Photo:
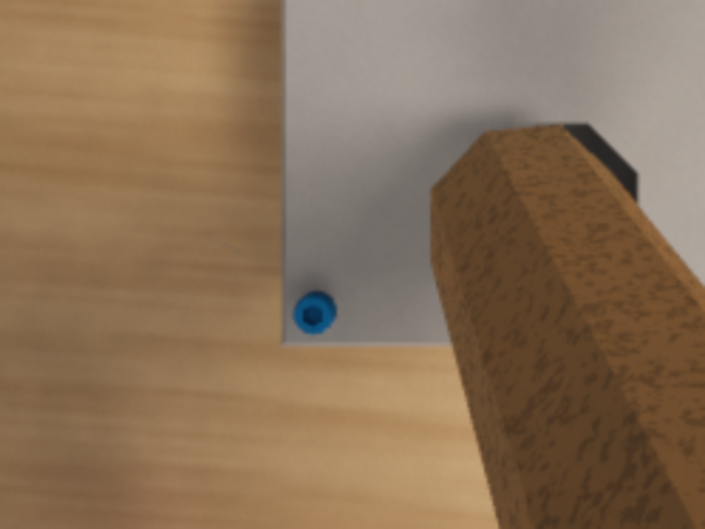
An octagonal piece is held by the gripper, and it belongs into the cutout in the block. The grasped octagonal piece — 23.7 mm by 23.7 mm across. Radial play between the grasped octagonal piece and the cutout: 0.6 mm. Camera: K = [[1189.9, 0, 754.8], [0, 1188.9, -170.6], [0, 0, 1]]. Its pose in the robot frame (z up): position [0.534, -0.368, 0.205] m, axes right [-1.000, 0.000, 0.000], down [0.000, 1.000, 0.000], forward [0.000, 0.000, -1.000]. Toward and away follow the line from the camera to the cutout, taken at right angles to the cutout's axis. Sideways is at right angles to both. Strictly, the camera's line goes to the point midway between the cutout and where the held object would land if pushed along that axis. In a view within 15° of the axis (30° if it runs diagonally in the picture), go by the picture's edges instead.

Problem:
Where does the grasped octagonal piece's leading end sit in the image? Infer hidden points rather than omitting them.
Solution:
(521, 214)
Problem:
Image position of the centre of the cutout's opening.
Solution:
(552, 208)
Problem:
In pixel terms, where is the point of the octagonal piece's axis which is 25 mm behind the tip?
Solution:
(557, 284)
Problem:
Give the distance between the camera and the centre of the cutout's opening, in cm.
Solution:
18.3 cm
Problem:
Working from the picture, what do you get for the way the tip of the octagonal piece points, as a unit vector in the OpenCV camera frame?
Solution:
[-0.35, -0.02, 0.94]
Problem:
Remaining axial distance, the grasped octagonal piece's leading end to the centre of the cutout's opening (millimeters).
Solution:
12.8 mm
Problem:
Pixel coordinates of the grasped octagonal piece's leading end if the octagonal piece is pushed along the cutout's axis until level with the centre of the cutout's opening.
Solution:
(538, 185)
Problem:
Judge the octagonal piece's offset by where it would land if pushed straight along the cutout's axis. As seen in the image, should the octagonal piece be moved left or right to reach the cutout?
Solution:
Right
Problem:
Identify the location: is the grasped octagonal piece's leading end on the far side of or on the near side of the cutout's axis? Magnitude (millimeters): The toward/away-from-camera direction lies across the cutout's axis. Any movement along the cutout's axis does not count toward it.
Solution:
1.9 mm to the near side
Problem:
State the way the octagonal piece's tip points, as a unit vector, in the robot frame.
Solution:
[0.35, -0.02, -0.94]
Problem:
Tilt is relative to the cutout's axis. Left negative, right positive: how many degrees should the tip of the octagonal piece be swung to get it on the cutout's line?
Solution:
18°
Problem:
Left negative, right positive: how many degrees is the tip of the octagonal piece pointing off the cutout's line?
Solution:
-18°
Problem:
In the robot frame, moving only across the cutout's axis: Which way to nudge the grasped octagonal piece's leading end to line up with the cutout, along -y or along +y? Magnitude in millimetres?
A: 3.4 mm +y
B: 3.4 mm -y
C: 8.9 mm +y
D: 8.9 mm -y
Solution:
A
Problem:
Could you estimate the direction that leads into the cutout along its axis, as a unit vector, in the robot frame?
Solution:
[0.00, 0.00, -1.00]
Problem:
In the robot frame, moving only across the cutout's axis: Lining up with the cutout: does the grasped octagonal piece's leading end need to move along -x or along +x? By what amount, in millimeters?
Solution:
2.0 mm -x
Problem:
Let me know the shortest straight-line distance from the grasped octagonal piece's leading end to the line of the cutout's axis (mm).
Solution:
3.9
